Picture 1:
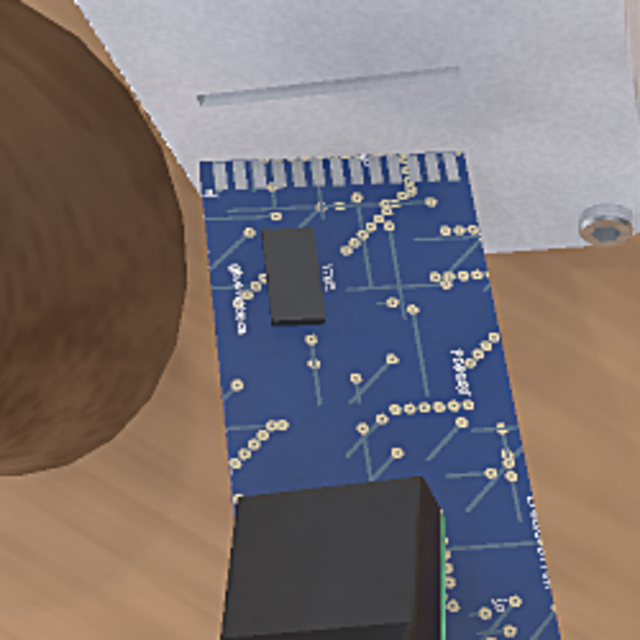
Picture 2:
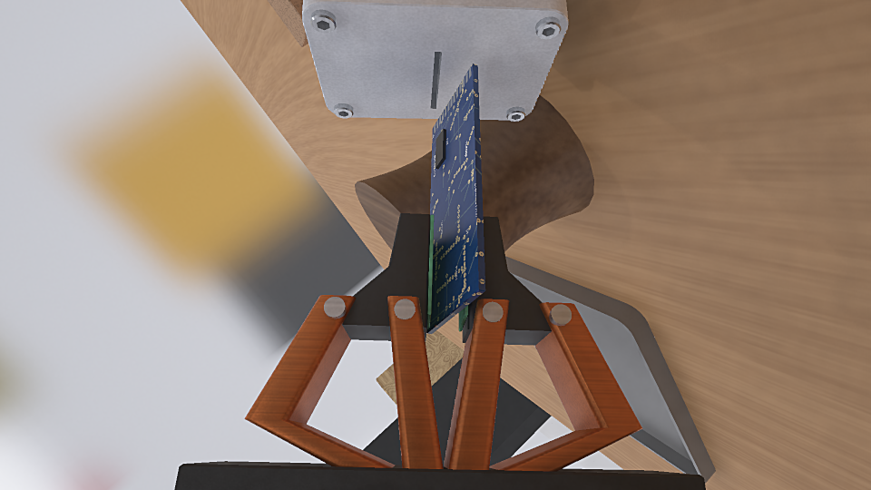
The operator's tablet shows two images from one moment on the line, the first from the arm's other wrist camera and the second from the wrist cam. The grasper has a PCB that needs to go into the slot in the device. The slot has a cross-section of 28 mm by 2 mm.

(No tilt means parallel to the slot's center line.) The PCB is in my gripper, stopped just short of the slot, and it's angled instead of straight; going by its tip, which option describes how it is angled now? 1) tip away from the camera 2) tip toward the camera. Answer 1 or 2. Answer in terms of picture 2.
1
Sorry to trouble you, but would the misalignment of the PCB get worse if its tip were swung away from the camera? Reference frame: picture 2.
Yes
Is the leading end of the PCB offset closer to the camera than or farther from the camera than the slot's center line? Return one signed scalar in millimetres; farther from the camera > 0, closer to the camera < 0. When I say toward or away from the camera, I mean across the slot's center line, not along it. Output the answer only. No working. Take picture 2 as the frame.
0.8
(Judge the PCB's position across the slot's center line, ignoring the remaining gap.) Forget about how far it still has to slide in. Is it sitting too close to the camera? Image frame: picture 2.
No
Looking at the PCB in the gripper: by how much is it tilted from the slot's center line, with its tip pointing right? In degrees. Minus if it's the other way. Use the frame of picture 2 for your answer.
1
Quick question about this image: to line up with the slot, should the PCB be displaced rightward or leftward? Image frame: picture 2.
It should be displaced leftward.
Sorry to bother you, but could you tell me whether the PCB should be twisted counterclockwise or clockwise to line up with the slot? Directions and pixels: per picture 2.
Counterclockwise
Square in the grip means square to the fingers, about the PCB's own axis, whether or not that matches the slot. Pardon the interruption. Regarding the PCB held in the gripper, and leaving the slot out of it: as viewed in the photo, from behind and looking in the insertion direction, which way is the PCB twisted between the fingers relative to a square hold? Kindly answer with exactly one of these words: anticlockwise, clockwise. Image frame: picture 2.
clockwise
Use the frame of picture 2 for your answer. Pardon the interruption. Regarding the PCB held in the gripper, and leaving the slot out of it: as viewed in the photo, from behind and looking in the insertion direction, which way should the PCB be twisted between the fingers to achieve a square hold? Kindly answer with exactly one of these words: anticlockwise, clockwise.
anticlockwise
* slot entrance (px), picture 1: (325, 87)
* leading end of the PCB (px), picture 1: (332, 160)
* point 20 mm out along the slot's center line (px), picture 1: (305, 258)
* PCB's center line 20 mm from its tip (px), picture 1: (355, 318)
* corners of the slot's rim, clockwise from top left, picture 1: (195, 95), (458, 65), (462, 78), (202, 107)
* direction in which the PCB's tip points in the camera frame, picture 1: [-0.12, -0.90, 0.41]
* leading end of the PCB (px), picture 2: (453, 98)
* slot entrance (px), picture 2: (435, 82)
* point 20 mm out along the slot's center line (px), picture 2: (436, 142)
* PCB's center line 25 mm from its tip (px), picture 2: (453, 163)
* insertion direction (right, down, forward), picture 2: [-0.02, -0.96, 0.29]
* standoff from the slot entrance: 4.9 mm
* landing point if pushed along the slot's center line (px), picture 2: (453, 84)
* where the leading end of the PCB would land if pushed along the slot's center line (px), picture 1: (336, 120)
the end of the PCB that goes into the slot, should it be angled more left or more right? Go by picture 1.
right
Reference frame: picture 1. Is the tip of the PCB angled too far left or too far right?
Too far left
